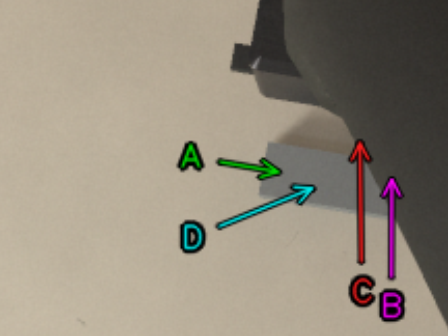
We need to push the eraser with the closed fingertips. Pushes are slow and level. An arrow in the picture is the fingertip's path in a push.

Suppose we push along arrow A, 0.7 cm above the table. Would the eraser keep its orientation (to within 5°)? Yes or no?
Yes
